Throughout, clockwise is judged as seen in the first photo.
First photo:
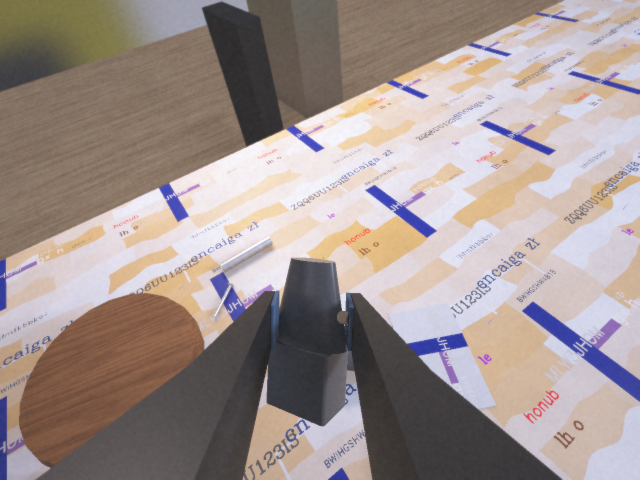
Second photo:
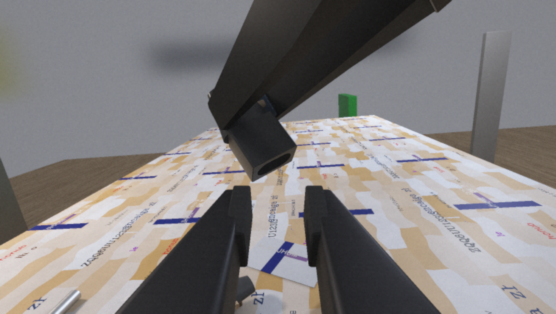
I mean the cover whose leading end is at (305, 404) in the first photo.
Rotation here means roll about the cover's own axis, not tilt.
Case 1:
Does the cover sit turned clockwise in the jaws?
Yes
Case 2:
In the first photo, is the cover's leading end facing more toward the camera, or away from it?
Away
